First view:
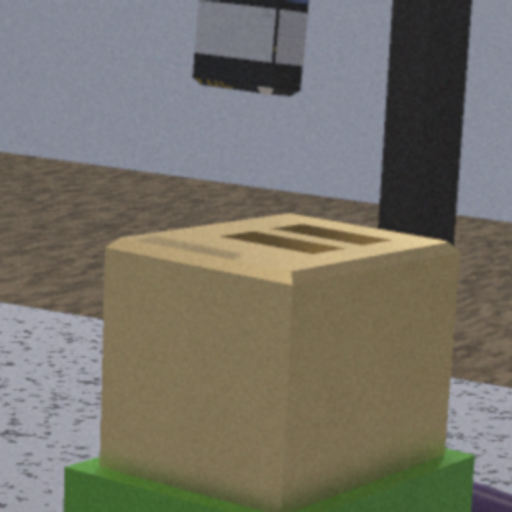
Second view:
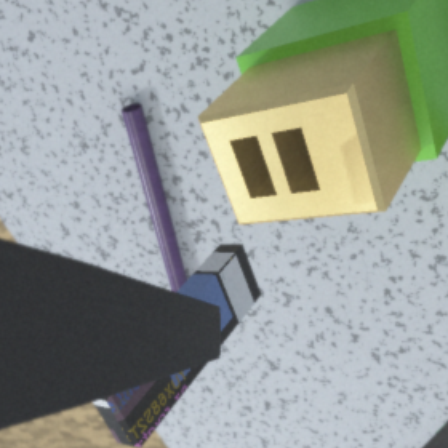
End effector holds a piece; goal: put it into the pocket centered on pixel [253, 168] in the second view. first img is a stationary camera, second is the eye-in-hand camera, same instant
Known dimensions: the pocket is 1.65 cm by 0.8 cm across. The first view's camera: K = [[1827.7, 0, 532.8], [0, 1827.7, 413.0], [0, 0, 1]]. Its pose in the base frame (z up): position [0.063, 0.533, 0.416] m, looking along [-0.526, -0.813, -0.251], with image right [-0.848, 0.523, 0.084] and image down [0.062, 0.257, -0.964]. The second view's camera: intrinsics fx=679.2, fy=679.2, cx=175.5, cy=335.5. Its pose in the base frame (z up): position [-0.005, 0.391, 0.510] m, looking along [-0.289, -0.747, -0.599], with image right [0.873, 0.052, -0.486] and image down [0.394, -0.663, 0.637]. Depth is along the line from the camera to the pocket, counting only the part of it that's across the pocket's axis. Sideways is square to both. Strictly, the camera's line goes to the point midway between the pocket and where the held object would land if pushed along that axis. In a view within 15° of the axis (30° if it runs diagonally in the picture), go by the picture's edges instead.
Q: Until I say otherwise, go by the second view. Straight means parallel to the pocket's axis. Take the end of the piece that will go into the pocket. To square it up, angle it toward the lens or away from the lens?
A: Away from the lens
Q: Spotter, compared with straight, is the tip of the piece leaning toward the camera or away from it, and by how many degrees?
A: Toward the camera, 4°
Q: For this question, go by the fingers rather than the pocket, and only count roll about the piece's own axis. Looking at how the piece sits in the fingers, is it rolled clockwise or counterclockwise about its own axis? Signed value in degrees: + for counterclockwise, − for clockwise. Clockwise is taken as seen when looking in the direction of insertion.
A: 0
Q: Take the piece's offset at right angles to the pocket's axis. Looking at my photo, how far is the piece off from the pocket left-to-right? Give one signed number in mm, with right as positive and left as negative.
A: +13.3 mm
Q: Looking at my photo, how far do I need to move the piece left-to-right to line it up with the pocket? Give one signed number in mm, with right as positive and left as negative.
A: -13.3 mm
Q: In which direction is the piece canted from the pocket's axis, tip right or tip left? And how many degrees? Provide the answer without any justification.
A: right, 3 degrees
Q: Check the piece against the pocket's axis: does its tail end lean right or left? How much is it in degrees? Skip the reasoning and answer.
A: left, 3 degrees
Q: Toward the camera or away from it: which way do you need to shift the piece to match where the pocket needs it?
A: Toward
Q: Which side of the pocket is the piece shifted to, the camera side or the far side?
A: The far side, 10.5 mm.
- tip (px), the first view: x=245, y=91
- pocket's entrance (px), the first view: x=331, y=234
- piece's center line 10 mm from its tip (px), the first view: x=251, y=22
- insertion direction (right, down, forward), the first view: [-0.08, 0.96, 0.25]
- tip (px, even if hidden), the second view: x=243, y=267
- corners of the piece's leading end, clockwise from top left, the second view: x=226, y=244, x=242, y=244, x=259, y=288, x=243, y=288
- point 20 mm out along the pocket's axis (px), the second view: x=217, y=210
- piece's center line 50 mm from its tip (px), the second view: x=124, y=407
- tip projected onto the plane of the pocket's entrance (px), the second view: x=273, y=225
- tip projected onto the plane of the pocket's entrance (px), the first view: x=240, y=217
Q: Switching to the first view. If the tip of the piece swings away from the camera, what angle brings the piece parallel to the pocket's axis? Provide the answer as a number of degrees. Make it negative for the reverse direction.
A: +4
